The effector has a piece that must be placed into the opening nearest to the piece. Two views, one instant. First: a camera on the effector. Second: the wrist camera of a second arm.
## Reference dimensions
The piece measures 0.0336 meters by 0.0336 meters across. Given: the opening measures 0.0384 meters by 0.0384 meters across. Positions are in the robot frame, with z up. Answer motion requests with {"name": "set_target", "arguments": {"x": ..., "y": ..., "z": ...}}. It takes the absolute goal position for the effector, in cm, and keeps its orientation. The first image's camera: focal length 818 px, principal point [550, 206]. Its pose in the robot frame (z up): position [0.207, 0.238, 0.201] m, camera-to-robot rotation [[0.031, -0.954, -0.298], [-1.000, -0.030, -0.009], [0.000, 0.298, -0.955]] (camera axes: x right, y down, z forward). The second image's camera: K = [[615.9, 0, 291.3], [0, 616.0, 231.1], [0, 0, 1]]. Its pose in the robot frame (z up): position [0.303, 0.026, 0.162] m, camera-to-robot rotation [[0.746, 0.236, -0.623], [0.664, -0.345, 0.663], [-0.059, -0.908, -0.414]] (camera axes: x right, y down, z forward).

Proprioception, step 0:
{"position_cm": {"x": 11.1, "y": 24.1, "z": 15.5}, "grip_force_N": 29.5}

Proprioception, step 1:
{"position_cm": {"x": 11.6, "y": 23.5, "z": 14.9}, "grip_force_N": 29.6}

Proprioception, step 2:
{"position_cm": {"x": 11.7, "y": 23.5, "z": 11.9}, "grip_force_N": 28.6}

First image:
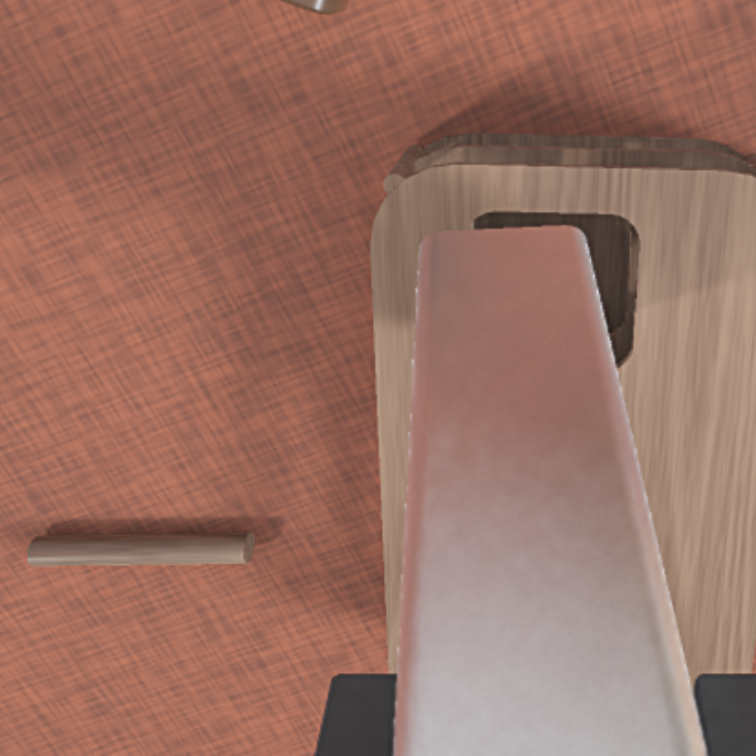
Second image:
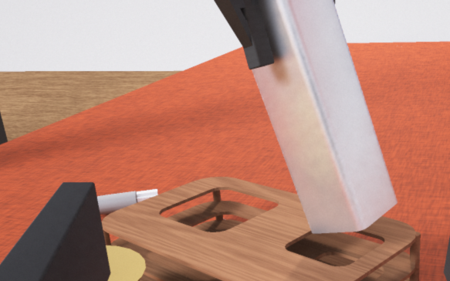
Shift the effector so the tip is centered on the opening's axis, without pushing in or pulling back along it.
{"name": "set_target", "arguments": {"x": 11.2, "y": 22.5, "z": 11.9}}

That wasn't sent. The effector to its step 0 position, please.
{"name": "set_target", "arguments": {"x": 11.1, "y": 24.1, "z": 15.5}}

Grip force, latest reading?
28.6 N

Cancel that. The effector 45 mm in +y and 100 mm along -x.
{"name": "set_target", "arguments": {"x": 1.7, "y": 28.0, "z": 11.9}}
